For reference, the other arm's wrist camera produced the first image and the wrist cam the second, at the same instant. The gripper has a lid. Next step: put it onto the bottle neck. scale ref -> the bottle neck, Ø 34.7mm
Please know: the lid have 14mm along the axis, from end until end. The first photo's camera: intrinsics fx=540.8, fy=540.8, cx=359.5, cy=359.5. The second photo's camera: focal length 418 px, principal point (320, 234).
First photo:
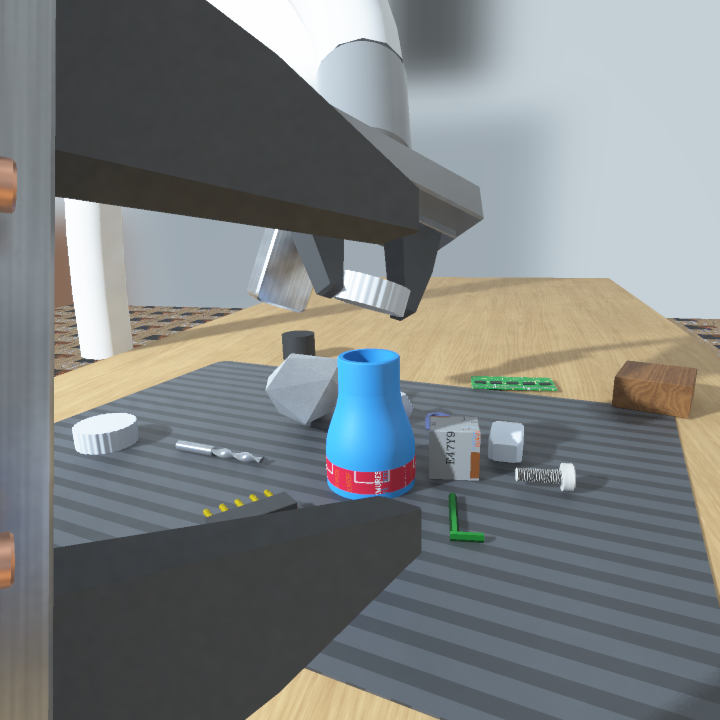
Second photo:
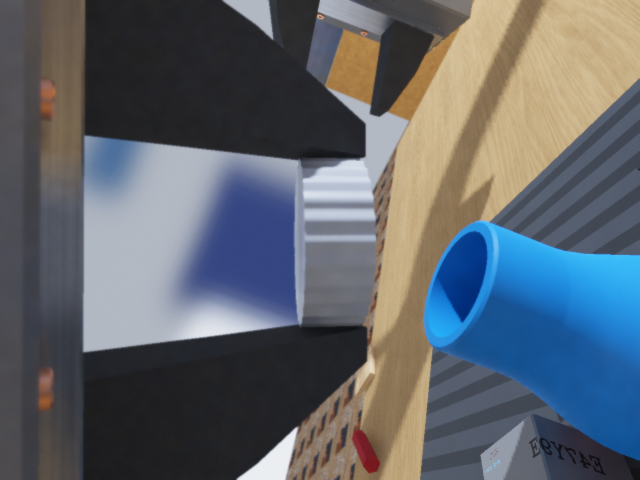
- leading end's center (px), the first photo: (366, 306)
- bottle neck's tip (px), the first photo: (368, 355)
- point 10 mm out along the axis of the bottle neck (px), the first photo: (368, 338)
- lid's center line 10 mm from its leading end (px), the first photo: (371, 288)
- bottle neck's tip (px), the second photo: (454, 283)
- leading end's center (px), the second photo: (356, 241)
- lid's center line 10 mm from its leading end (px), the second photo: (316, 242)
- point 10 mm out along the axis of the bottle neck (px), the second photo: (419, 269)
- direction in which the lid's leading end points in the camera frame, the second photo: [0.99, 0.00, 0.11]
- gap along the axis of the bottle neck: 27.5 mm
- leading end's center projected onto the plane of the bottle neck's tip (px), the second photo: (455, 279)
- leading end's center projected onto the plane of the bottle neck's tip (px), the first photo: (367, 355)

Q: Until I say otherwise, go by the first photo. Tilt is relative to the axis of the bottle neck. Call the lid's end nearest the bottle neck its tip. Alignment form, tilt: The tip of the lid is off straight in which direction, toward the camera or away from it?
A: The tip is off straight by 13° toward the camera.

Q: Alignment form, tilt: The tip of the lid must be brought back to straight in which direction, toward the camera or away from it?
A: The tip must be brought back 13° away from the camera.

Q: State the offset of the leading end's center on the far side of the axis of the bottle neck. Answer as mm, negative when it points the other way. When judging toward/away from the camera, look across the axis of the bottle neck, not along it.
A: -0.6

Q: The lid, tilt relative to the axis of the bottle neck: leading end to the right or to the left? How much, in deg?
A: 17° left

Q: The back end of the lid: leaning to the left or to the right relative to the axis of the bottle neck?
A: right

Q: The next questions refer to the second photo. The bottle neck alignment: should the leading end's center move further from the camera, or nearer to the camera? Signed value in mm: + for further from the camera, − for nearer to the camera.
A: -0.2
